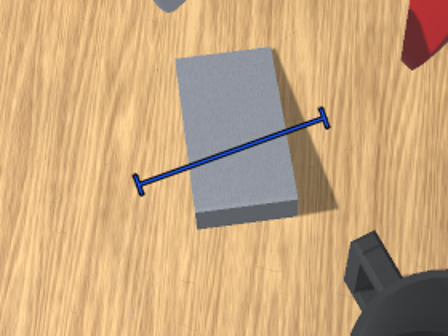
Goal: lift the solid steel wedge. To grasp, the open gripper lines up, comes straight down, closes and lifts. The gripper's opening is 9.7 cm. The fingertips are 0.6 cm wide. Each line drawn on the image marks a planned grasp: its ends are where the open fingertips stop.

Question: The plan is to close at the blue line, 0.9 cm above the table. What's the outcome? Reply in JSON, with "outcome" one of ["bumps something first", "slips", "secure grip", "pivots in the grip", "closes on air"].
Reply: {"outcome": "secure grip"}
